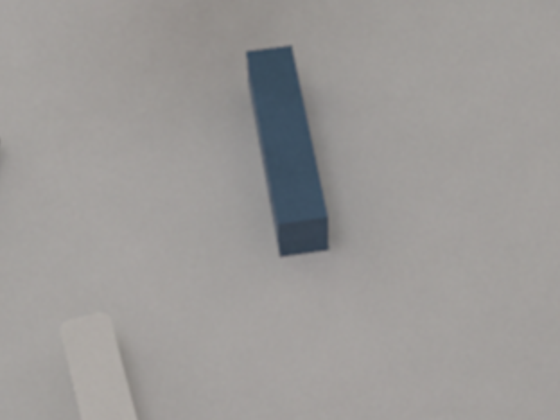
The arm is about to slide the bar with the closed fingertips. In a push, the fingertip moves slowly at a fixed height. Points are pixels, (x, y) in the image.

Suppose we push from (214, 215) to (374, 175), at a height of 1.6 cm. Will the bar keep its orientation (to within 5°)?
No.
